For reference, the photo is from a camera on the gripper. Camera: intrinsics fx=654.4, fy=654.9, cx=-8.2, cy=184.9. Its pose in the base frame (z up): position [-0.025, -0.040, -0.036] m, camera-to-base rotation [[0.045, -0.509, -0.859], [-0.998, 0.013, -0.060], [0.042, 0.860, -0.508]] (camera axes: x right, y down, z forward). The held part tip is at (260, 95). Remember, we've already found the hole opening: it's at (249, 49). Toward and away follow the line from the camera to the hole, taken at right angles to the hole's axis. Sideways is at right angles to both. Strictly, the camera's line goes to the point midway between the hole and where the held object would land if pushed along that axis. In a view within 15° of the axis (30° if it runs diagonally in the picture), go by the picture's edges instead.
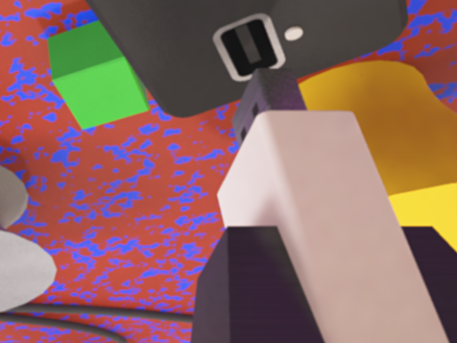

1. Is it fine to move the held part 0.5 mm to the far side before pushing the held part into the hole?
Not yet. That move goes the wrong way. Tilt the held part's rear end 4.9° to the far side, pivoting on its tip. Turn it 32.6° counterclockwise, as seen from its rear end. Shift the held part 0.5 mm to the near side. Then push it straight in.
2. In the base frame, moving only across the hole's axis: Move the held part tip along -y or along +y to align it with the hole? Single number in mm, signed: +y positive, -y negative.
-0.1
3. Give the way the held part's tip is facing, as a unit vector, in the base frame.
[-0.07, -0.04, -1.00]
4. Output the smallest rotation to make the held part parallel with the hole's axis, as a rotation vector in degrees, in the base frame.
[3, -4, 0]
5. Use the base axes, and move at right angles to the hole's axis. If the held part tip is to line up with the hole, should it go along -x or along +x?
+x
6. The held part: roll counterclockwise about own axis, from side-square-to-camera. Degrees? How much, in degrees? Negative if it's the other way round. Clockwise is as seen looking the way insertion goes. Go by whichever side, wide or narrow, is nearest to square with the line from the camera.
-28.9
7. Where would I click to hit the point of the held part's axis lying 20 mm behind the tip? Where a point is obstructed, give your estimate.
(303, 231)
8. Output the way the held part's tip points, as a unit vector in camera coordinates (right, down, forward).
[0.00, -0.82, 0.57]
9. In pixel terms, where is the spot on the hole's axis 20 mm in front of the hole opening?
(291, 179)
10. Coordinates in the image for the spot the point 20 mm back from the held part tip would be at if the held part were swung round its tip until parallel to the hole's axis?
(305, 237)
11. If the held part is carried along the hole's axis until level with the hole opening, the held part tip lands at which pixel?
(247, 52)
